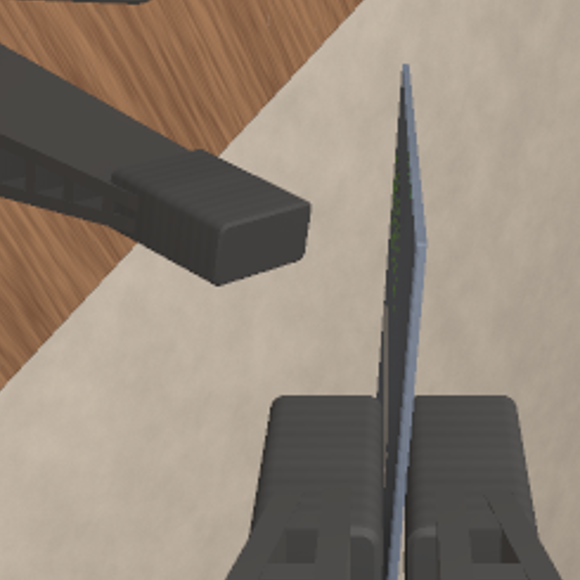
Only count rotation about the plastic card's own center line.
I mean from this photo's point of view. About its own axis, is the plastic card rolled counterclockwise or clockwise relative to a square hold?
clockwise
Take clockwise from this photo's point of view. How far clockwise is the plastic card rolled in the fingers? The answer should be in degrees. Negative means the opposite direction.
4
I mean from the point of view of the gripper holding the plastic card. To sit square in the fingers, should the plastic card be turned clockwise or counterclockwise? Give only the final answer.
counterclockwise
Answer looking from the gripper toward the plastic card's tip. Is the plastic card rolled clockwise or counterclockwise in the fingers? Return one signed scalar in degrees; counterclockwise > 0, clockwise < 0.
-4
